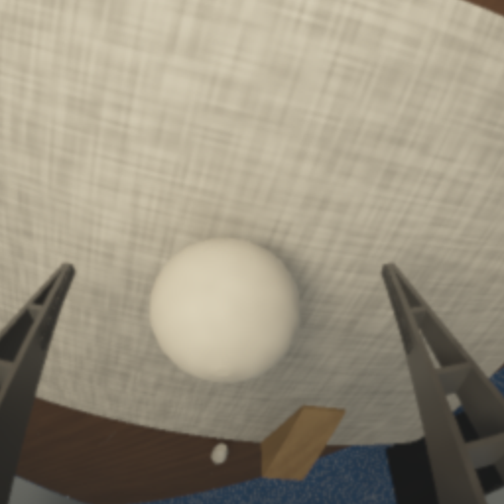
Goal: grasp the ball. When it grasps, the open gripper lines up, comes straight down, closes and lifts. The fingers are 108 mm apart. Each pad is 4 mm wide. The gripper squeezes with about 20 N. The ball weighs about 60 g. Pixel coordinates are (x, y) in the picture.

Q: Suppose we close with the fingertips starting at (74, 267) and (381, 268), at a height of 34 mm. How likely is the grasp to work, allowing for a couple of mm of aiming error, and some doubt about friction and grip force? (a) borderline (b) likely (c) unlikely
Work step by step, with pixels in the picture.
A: Way in: clear.
The fingers overlap it by 12 mm from their tips.
They only catch its edge, so the first finger pushes it aside.
Answer: c
